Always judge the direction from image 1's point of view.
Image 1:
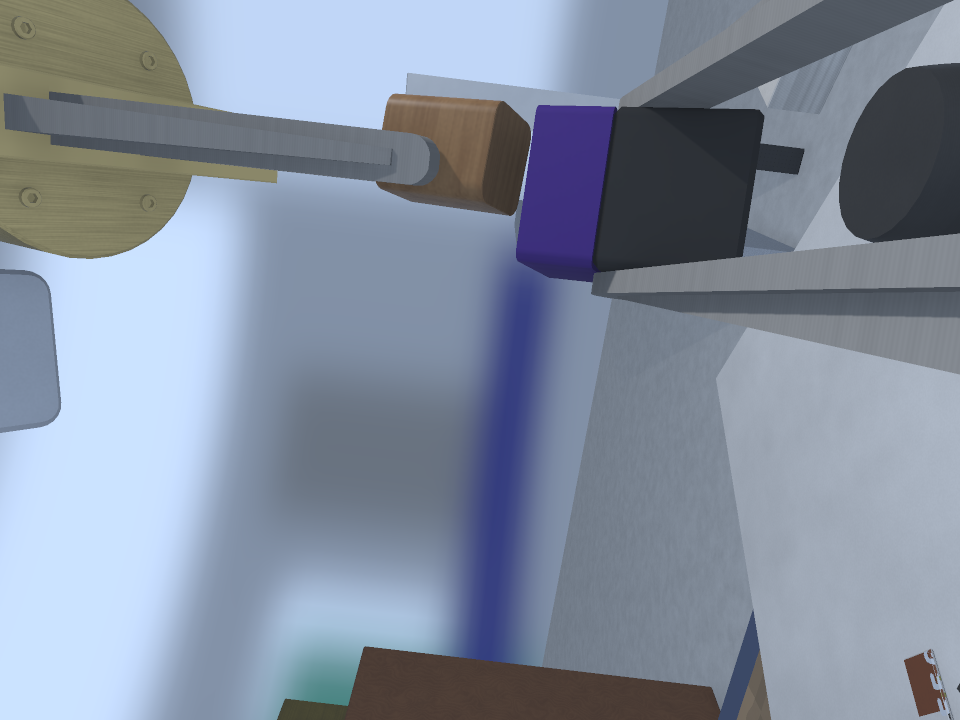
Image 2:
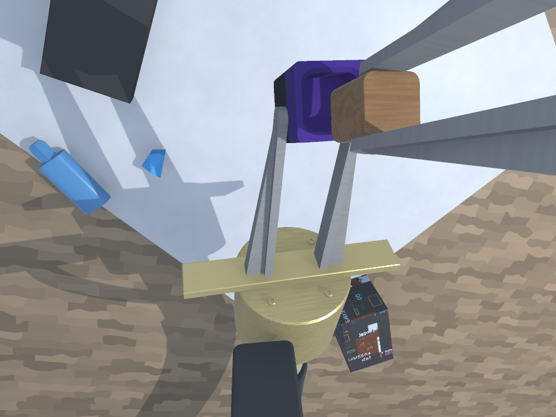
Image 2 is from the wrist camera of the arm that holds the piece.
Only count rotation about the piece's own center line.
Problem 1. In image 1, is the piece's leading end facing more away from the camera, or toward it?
toward
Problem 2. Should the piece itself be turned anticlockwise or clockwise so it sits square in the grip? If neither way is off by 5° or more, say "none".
anticlockwise
